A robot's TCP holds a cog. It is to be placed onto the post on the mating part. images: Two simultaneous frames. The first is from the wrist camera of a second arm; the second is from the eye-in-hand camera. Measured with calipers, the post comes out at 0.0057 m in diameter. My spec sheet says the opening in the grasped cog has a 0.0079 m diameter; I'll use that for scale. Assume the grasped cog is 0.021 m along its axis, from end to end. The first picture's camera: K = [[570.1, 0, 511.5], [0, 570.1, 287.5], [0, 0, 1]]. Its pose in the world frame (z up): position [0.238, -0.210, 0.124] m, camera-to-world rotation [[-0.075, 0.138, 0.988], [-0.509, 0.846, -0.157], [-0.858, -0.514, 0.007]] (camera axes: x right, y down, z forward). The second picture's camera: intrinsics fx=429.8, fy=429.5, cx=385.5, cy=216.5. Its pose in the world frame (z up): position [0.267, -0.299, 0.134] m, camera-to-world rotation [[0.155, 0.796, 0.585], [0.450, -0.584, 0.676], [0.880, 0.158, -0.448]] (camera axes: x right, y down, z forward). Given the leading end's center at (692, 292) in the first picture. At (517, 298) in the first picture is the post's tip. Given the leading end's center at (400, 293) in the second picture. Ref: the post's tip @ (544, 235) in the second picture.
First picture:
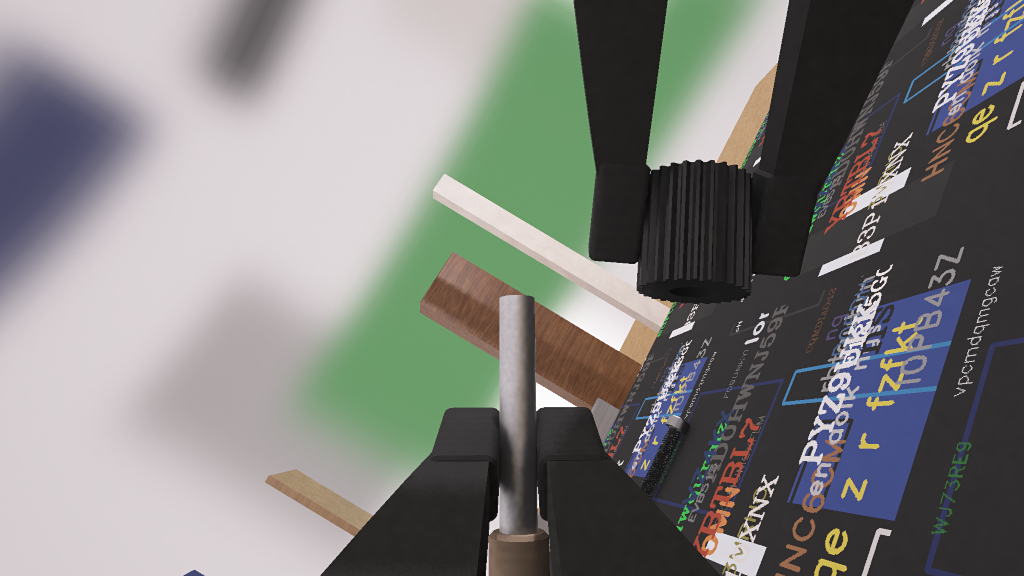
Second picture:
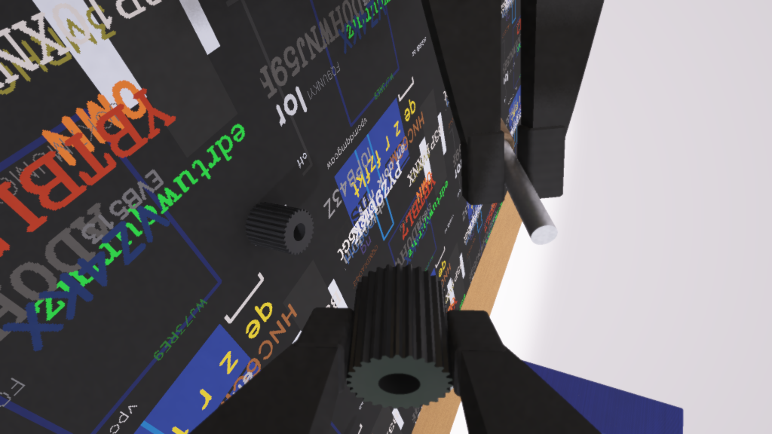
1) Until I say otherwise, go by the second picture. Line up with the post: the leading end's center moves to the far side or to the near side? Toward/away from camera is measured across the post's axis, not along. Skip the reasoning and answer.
near side
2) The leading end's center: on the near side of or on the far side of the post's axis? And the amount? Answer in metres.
far side, 0.002 m
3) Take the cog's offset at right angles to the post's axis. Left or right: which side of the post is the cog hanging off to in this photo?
left
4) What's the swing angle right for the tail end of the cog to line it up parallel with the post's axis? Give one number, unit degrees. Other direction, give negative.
5.9
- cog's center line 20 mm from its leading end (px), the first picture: (695, 189)
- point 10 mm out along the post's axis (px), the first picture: (516, 239)
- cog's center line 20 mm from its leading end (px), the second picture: (399, 377)
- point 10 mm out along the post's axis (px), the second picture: (562, 270)
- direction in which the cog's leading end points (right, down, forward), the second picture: [0.03, -0.65, 0.76]
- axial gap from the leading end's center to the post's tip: 0.003 m
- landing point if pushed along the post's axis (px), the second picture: (398, 283)
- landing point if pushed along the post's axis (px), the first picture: (693, 309)
